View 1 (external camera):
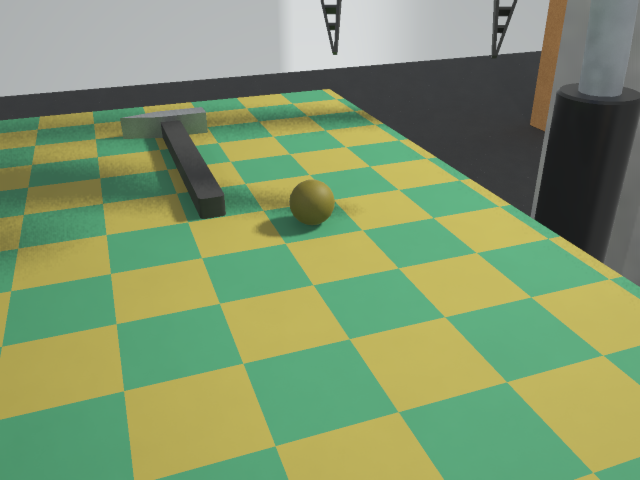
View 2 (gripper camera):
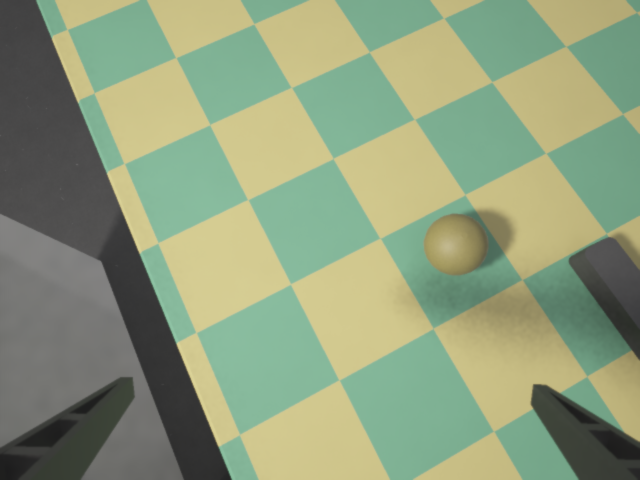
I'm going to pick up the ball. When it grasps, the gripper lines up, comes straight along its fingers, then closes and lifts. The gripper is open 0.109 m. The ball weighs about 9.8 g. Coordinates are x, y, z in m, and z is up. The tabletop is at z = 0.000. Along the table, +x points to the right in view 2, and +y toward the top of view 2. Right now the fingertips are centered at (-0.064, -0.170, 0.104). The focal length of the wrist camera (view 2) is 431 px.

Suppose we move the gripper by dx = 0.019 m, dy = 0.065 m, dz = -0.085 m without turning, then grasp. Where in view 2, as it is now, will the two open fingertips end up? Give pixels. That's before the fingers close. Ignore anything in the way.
(259, 245) and (476, 247)

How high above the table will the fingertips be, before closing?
0.019 m

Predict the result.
A finger hits the ball on the way in.
